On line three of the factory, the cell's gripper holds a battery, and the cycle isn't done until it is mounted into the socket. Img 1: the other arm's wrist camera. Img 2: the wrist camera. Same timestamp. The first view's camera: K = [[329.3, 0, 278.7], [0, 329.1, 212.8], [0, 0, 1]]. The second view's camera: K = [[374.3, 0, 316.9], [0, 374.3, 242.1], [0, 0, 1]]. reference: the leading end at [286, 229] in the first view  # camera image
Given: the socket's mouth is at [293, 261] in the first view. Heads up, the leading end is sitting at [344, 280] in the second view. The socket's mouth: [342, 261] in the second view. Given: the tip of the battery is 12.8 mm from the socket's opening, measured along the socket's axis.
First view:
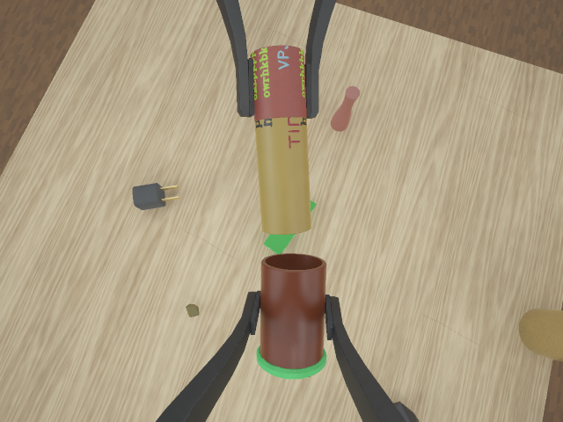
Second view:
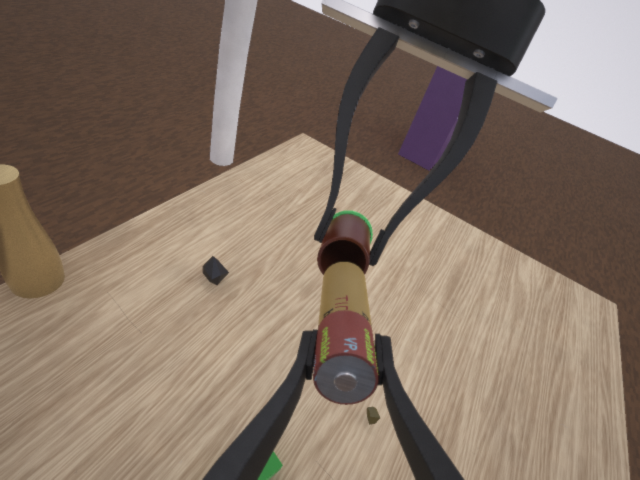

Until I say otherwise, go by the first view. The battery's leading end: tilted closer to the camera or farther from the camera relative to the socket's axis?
farther
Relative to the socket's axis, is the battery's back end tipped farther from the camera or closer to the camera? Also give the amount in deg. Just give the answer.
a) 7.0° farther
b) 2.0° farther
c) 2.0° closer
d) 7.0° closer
c
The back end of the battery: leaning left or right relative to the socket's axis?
left
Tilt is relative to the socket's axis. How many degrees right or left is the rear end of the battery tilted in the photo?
4.3° left.
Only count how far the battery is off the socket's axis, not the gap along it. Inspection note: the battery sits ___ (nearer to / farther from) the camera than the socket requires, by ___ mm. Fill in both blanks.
Farther from, 4 mm
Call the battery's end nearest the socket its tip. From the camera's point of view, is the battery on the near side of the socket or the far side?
The far side.
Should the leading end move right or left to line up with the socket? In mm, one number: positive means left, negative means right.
-3
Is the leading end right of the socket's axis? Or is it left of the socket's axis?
left
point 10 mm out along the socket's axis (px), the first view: [294, 237]
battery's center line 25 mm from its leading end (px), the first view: [283, 170]
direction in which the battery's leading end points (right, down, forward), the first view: [0.06, 0.98, 0.17]
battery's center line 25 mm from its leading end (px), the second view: [344, 307]
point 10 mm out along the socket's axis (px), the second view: [341, 269]
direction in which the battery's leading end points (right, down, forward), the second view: [0.06, -0.36, 0.93]
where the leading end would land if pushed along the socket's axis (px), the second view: [345, 269]
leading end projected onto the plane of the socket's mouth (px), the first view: [285, 258]
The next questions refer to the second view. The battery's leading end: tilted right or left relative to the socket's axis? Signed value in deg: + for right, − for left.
-4.7
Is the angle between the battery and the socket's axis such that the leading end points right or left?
left
